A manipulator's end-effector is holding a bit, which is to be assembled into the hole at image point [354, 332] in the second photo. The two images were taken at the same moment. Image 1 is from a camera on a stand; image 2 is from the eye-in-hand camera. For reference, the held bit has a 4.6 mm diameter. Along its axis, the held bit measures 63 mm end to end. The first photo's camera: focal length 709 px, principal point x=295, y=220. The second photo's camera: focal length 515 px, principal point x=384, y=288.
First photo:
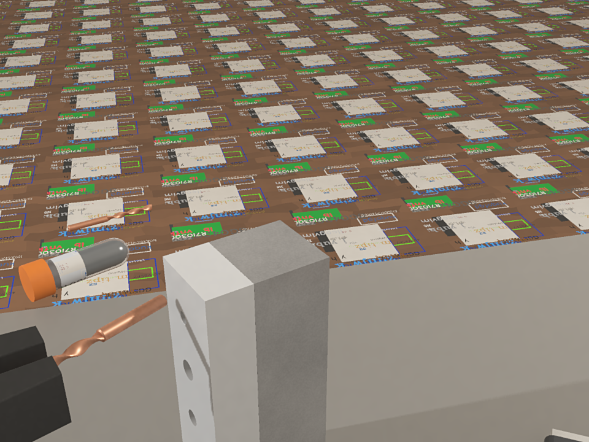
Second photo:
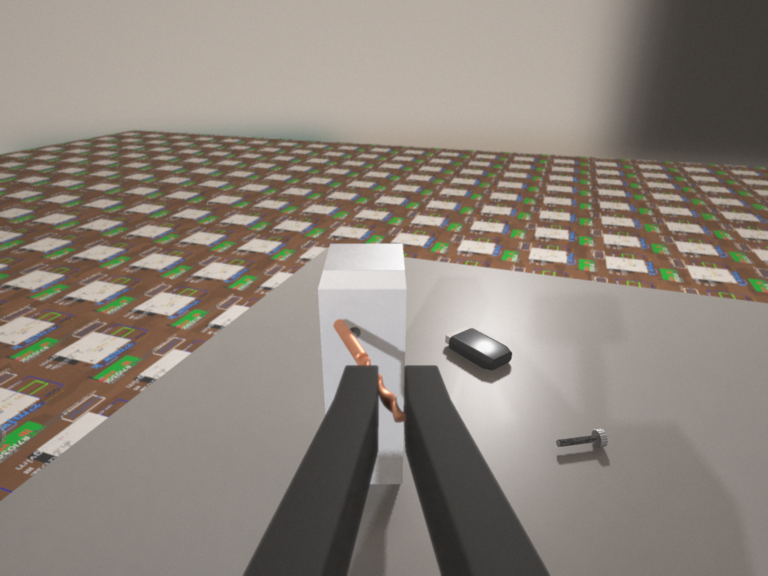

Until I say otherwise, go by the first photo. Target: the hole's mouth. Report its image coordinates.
x=182, y=318

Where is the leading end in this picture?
x=163, y=299

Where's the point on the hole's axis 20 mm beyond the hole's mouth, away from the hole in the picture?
x=129, y=337

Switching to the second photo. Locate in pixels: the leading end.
x=338, y=324

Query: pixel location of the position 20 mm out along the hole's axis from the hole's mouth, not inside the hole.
x=351, y=361

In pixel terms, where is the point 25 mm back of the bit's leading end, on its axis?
x=359, y=354

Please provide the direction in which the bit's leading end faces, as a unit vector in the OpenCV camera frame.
[-0.35, -0.34, 0.87]

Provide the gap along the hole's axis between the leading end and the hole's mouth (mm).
4.4

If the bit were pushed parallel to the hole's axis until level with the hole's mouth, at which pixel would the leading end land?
x=339, y=318

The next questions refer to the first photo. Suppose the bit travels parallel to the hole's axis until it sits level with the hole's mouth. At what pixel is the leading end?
x=174, y=295

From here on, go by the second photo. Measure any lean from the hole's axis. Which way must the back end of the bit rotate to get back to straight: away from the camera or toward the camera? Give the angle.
Away from the camera, 6°

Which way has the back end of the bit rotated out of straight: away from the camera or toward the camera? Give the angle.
Toward the camera, 6°

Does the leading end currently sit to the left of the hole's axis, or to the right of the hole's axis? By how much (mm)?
6.4 mm left

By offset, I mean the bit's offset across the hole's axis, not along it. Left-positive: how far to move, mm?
-6.4 mm

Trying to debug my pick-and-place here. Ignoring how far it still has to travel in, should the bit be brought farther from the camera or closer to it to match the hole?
Farther

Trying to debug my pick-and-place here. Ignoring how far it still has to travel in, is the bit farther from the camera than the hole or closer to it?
Closer

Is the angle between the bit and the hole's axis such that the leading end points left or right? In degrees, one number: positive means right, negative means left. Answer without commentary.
-20

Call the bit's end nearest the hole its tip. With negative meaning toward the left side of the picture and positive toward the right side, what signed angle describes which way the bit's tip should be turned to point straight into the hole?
+20°

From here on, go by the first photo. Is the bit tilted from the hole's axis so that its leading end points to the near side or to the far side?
far side
